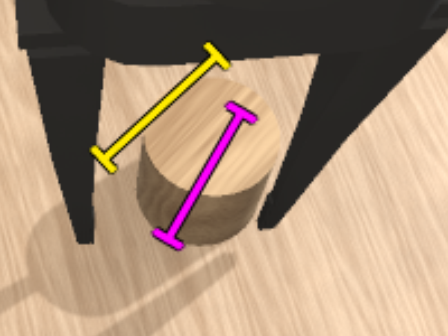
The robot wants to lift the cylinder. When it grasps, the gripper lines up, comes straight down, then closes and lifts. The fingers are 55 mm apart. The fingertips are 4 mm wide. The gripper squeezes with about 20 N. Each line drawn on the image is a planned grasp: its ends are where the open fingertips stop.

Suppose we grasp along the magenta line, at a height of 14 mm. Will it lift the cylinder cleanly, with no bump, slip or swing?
Yes.
